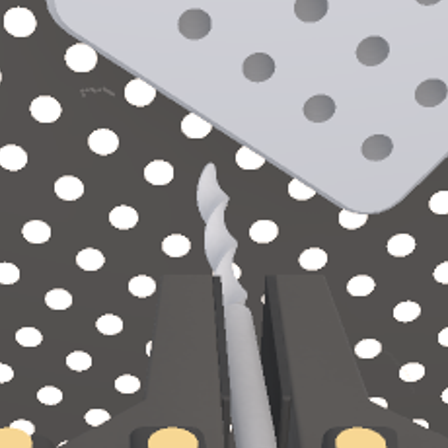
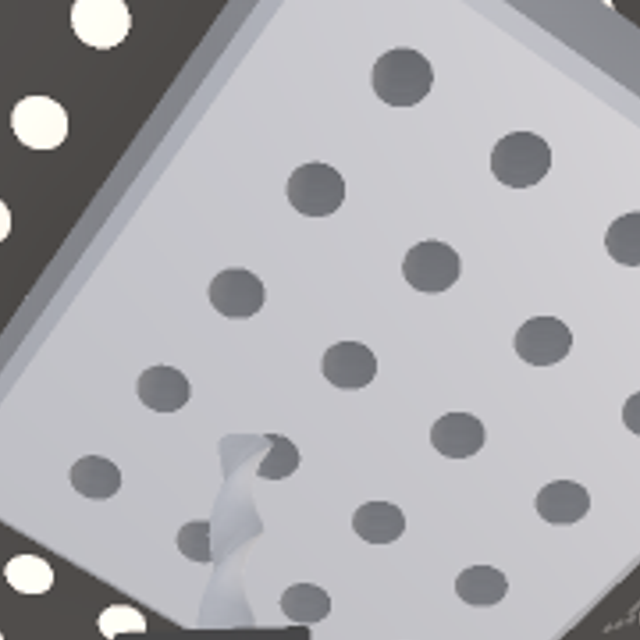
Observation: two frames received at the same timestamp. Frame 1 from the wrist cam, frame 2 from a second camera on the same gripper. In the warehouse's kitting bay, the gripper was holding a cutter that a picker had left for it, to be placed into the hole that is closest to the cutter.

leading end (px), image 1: (208, 176)
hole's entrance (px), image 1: (194, 24)
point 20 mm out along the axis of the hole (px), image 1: (198, 88)
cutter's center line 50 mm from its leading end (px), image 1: (252, 425)
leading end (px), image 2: (246, 442)
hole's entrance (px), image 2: (315, 190)
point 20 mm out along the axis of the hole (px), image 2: (296, 304)
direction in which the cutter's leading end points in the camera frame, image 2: [0.10, -0.74, 0.67]
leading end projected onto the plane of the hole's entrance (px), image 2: (290, 200)
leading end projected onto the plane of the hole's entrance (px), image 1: (200, 37)

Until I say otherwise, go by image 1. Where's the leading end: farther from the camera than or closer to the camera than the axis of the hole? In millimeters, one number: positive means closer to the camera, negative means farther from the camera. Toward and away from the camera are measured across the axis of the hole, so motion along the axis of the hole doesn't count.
-2

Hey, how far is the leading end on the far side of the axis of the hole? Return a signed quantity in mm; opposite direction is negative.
2

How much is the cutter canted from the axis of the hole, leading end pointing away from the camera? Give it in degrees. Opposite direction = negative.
2

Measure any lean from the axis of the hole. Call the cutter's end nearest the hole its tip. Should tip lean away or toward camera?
toward

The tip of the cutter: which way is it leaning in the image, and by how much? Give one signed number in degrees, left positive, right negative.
4°

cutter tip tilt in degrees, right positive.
-4

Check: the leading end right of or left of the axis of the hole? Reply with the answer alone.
right

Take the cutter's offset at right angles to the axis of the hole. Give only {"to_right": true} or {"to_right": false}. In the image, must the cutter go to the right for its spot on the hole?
{"to_right": false}

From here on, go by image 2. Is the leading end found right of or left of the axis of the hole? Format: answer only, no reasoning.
left

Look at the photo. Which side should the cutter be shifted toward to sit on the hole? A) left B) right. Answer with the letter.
B
